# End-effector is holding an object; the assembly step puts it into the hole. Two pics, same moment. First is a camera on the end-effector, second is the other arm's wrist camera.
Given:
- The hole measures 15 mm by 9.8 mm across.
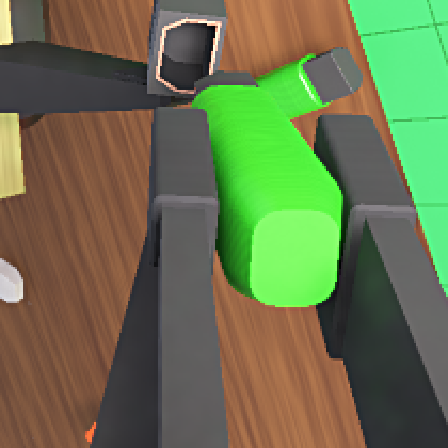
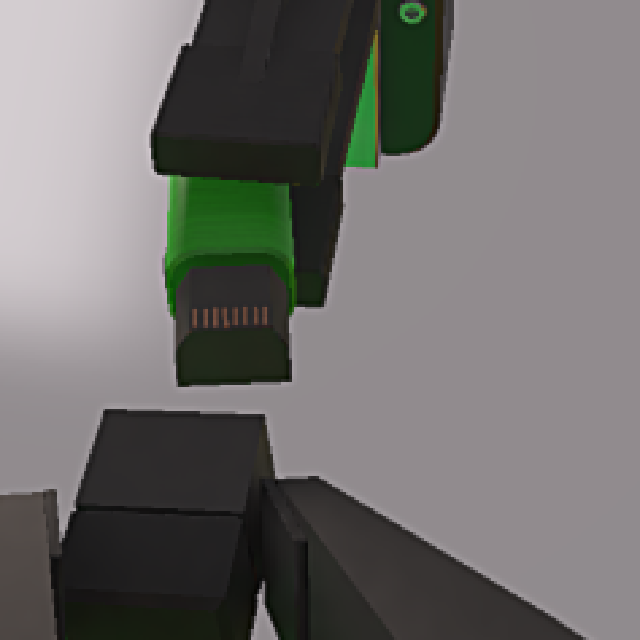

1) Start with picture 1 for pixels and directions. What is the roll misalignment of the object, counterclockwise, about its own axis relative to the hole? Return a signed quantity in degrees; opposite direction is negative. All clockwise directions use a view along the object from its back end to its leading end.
+5
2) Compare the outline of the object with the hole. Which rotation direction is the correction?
Clockwise
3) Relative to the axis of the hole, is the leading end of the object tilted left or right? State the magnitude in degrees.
Left, 6°
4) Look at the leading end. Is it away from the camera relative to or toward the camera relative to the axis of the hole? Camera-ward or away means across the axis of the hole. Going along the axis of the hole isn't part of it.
Away
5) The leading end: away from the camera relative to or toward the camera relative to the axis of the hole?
Away
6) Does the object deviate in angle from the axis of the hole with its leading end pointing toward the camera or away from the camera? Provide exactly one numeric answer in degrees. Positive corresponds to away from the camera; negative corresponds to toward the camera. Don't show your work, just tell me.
+10
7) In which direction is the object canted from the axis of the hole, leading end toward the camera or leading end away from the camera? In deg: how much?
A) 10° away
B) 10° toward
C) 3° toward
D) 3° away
A
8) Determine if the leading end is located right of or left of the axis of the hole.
Right
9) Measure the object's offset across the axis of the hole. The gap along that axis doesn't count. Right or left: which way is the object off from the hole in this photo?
It's off to the right.
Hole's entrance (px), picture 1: (186, 56)
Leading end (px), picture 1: (219, 110)
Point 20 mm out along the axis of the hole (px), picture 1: (191, 104)
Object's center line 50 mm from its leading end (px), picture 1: (284, 239)
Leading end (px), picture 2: (232, 357)
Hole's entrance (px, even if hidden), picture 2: (192, 452)
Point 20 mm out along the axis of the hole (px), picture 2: (224, 330)
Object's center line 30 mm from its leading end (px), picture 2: (229, 216)
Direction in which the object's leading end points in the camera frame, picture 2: [0.01, 0.52, -0.85]
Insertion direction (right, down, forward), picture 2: [-0.18, 0.58, -0.79]
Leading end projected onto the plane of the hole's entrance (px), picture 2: (201, 482)
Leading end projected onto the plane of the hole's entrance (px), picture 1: (211, 60)
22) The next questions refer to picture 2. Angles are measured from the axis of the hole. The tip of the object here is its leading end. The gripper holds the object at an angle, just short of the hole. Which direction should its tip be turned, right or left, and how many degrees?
Left, 10 degrees
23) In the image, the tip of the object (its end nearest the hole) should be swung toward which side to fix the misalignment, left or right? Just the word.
left
